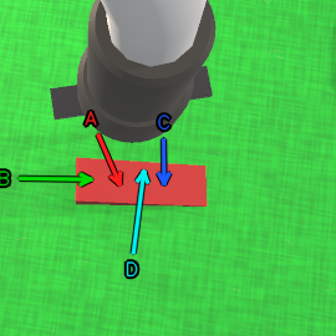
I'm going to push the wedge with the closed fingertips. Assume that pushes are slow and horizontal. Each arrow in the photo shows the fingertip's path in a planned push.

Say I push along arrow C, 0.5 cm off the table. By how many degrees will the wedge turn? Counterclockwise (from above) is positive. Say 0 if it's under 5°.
-20
